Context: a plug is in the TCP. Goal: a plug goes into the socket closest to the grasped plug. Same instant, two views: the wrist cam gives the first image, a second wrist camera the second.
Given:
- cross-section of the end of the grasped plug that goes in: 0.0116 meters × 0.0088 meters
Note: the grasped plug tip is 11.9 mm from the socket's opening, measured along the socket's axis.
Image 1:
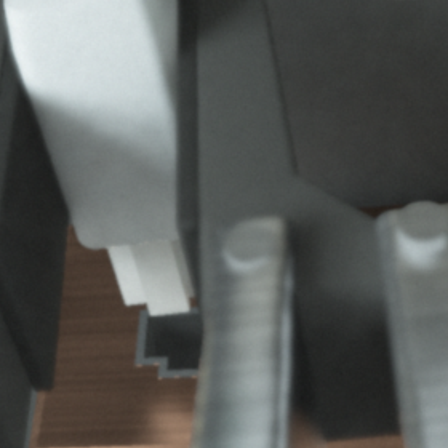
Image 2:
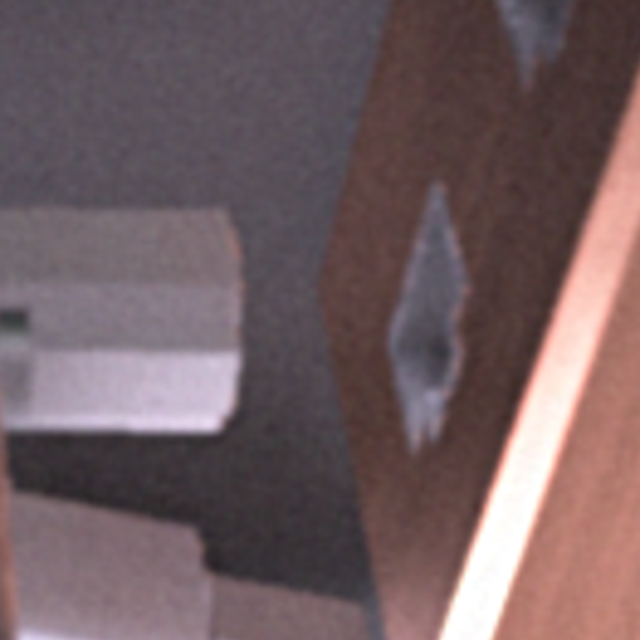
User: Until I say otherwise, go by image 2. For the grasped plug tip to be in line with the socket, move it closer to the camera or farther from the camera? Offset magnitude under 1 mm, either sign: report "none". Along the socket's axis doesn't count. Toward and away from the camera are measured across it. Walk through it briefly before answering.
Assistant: Image 2: tip at (226, 320), socket at (426, 315)
Image 1: tip at (170, 281), socket at (188, 334)
Let g be the gap along the axis, d the offset away from image 2's camera, and s the offset downward in image 2
s ≈ 0.8 mm
In image 2 it looks 11.6 mm out along the axis: 0.96 g + 0.27 d = 11.6
In image 1 it looks -0.8 mm across the axis (right is positive): -0.53 d - 0.85 s = -0.8
Solving: g = 12.0 mm, d = 0.2 mm
Answer: none

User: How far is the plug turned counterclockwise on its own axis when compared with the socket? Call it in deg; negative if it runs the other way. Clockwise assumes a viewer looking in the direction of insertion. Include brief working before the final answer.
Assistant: Across its tip, its midline runs from (215, 391) to (237, 247)
Matched to the socket, that would run from (214, 387) to (238, 250)
So it's rolled about 3° counterclockwise
Answer: +3

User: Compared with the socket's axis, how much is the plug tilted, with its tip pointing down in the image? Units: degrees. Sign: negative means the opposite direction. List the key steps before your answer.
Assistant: Tip at (226, 320)
10 mm back along its center line: (58, 319)
If it were straight, that would be at (58, 314)
The difference has a component of 4.4 px down in the image
At about 16.87 px/mm, that's 4.4 / 16.87 = 0.3 mm
Its back end leans asin(0.3 / 10) = 2° that way, so its tip points up in the image
Answer: -2
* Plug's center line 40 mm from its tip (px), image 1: (105, 51)
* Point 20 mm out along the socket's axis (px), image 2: (92, 303)
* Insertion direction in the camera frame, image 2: [1.00, 0.04, 0.04]
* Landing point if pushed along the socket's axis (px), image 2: (424, 328)
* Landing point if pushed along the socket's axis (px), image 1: (183, 337)
